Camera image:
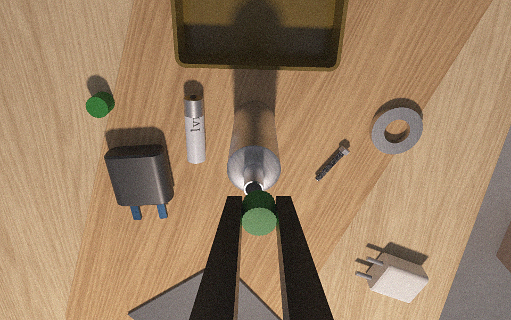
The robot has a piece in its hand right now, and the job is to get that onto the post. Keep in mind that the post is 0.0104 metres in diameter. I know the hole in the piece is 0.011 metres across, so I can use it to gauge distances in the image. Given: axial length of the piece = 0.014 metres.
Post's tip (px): (253, 189)
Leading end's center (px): (258, 203)
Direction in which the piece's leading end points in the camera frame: [-0.01, -0.47, 0.88]
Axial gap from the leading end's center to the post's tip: 12 mm
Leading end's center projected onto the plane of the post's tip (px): (258, 190)
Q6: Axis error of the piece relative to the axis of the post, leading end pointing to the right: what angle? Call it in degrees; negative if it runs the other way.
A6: 0
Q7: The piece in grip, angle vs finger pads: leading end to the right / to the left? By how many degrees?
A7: 0 deg
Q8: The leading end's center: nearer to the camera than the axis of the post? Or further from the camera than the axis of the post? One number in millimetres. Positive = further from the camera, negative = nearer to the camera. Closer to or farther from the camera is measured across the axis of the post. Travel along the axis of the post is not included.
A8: 0
